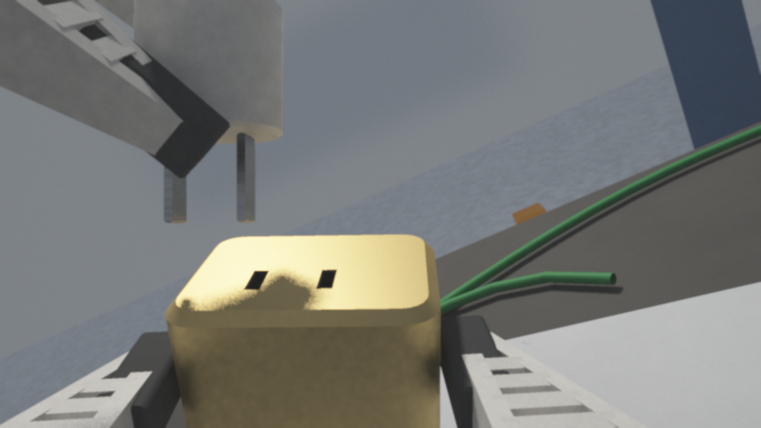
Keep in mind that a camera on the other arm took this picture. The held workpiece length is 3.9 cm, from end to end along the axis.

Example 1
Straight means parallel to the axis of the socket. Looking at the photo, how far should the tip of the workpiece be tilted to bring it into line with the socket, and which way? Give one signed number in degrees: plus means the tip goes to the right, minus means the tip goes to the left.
7°

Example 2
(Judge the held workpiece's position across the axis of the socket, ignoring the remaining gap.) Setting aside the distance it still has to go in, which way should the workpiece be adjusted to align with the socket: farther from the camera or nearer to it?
Nearer

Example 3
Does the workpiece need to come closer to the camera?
Yes.

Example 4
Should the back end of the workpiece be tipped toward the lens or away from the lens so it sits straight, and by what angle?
Toward the lens, 20°

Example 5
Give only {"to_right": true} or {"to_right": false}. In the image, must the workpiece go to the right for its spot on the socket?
{"to_right": true}

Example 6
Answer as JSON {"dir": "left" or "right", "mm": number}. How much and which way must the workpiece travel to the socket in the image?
{"dir": "right", "mm": 13}
